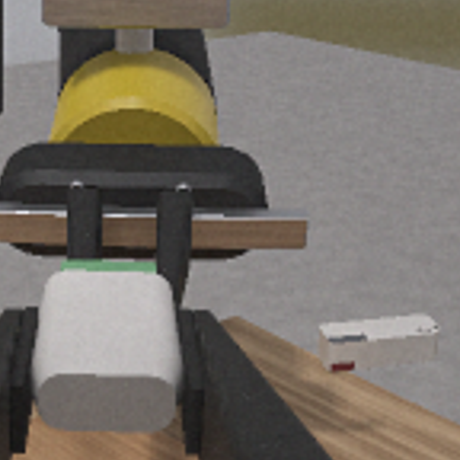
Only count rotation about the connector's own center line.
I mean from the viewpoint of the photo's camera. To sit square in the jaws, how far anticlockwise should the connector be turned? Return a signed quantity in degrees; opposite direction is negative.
+1
